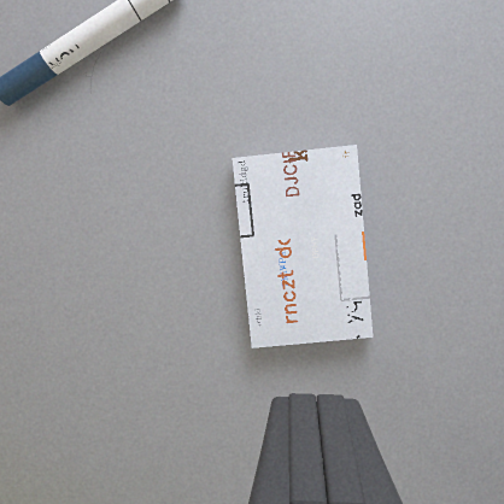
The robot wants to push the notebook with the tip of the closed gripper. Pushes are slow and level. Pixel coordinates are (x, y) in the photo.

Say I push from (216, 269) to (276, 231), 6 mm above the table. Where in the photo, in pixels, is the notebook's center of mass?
(302, 248)

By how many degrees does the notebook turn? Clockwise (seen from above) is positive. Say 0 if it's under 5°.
14
